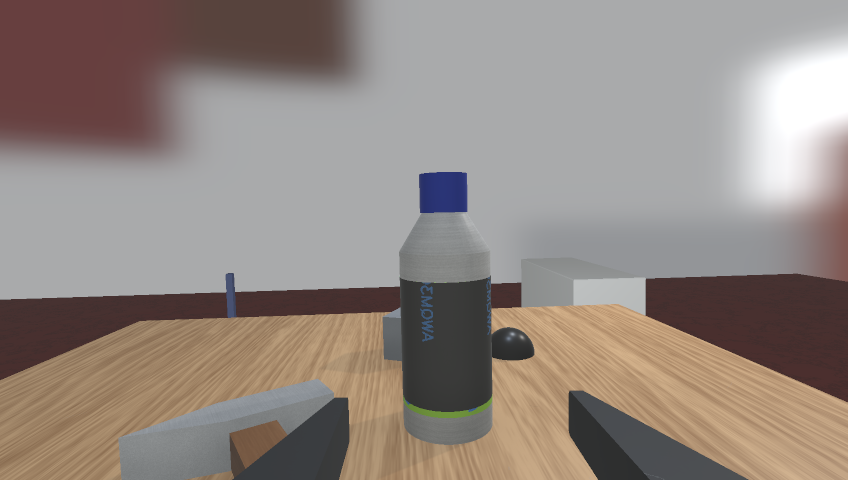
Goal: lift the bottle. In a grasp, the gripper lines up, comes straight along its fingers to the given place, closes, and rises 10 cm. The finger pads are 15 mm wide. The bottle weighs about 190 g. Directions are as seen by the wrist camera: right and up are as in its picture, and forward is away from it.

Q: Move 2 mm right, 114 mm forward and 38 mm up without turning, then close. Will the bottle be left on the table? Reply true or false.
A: false

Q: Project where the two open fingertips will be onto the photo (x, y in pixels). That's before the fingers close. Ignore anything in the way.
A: [385, 271] and [506, 268]

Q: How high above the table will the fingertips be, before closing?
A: 93 mm
